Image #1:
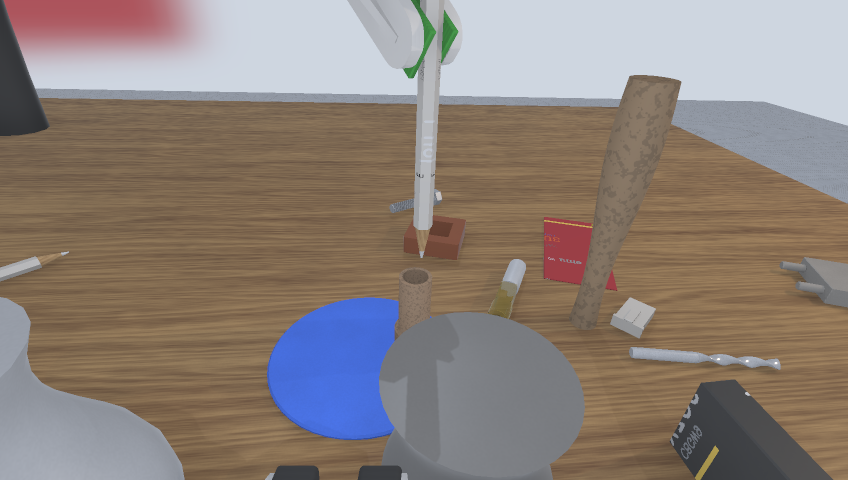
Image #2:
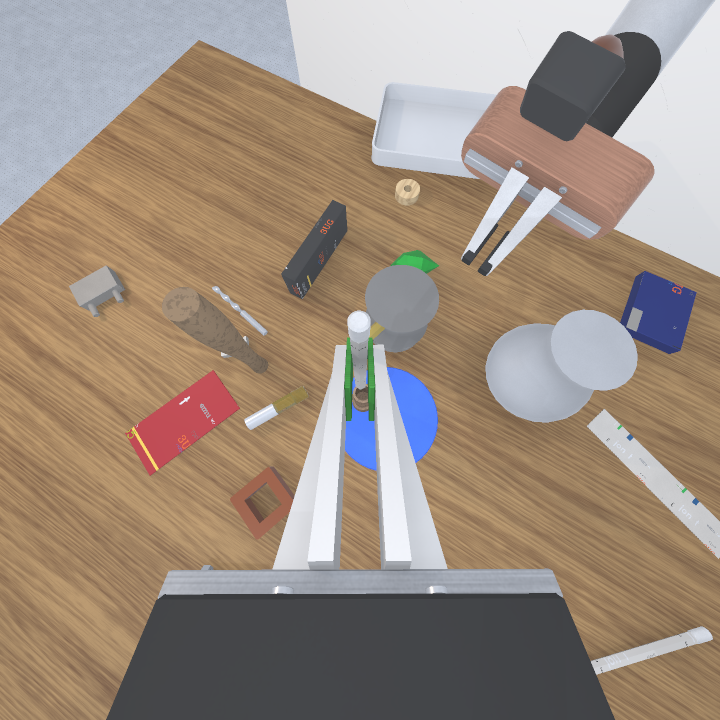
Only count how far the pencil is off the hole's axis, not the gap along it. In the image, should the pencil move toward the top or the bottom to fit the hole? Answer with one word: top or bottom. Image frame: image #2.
bottom
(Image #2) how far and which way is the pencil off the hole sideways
2 mm left
